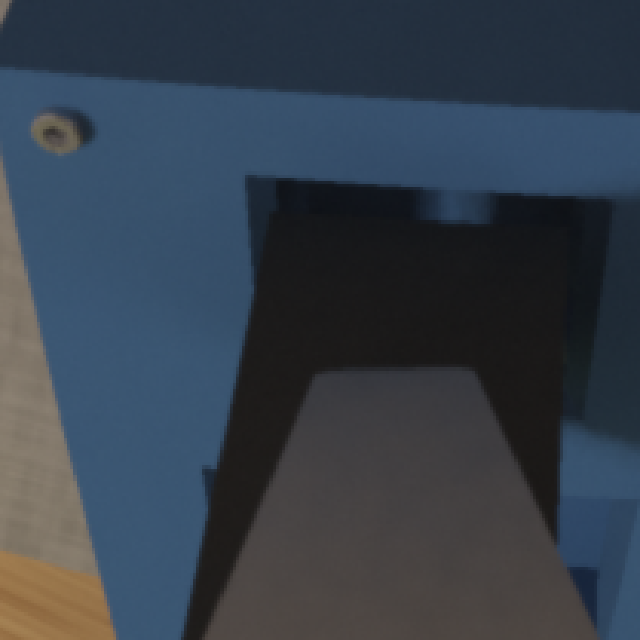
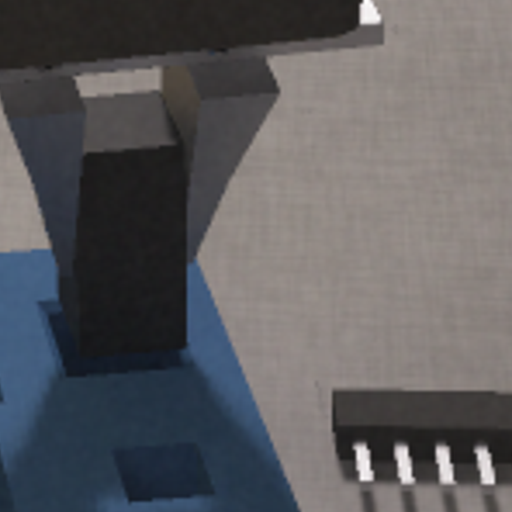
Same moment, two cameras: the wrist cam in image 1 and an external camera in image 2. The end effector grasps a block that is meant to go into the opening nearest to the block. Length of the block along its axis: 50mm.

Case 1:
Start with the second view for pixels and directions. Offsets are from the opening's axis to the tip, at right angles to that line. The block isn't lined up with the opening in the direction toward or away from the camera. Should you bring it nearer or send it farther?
Nearer
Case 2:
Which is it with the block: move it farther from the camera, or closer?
Move it closer to the camera, 0.7 mm.
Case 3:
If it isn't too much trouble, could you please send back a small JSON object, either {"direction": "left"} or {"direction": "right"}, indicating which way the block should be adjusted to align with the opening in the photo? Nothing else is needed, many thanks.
{"direction": "left"}
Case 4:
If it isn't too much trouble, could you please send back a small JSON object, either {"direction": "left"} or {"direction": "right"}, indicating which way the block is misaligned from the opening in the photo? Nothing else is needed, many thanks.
{"direction": "right"}
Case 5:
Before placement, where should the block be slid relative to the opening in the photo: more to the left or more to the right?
It should be slid more to the left.
